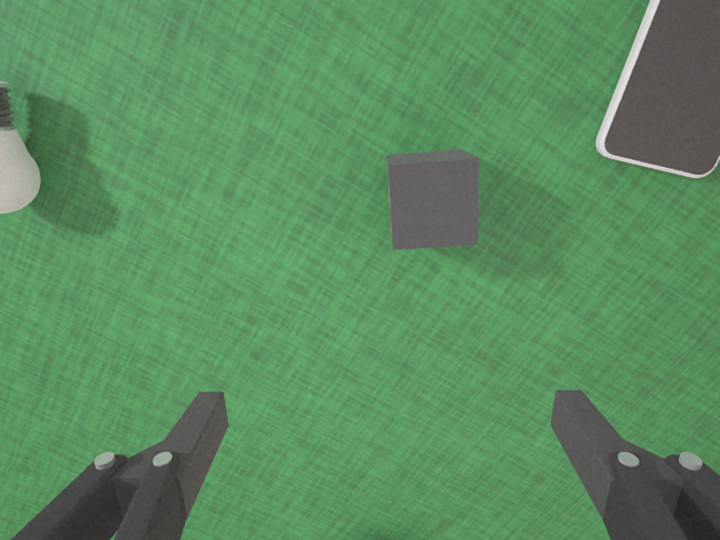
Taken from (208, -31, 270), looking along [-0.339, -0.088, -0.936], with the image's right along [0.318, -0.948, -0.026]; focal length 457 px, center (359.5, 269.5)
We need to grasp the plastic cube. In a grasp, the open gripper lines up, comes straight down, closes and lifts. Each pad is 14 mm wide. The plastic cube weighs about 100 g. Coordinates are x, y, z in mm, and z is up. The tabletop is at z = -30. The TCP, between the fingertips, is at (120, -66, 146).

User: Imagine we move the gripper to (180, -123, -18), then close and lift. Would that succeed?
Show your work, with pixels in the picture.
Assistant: Open fingertips: (412, 195) and (582, 192)
Their height above the table: 12 mm
Way in: a finger hits the plastic cube at (403, 196).
Answer: No.

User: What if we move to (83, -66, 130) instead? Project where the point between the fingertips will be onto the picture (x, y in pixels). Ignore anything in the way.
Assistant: (353, 458)

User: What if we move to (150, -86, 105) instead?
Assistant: (457, 295)

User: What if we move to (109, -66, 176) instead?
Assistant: (377, 507)

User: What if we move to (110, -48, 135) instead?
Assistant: (329, 395)
